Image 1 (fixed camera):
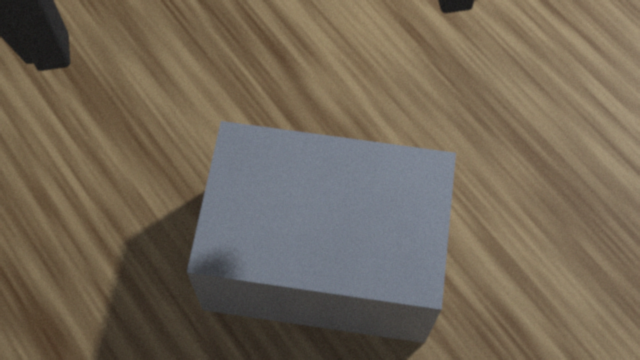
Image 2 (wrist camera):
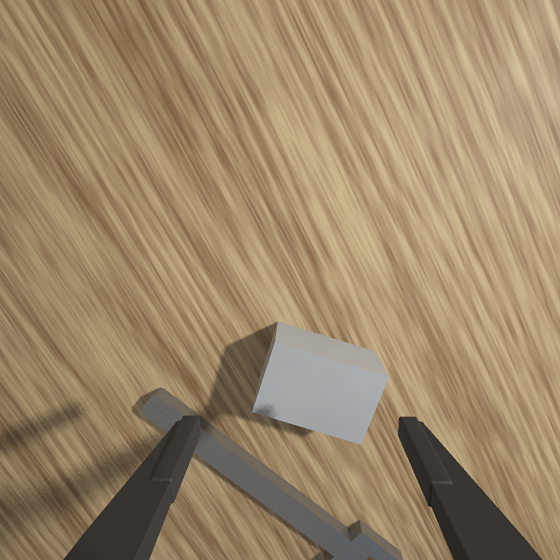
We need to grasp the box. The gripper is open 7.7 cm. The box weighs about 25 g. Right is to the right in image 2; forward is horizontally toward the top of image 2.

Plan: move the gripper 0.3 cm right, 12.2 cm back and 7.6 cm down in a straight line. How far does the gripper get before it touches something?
All the way
